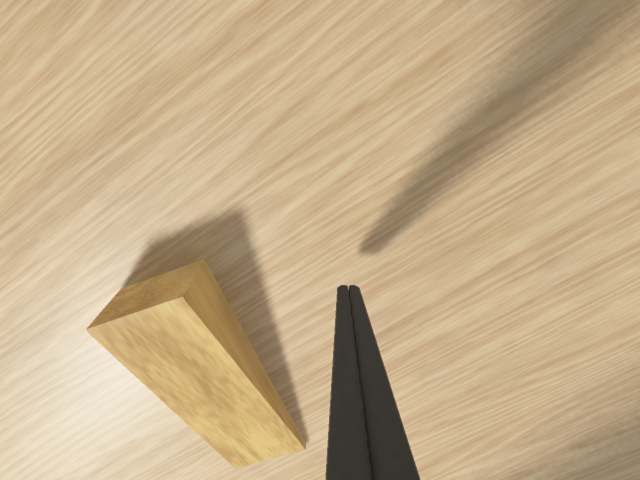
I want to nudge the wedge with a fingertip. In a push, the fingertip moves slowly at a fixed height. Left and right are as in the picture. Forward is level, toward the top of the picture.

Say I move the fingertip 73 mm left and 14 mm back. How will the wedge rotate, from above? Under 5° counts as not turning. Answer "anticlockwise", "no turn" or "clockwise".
anticlockwise
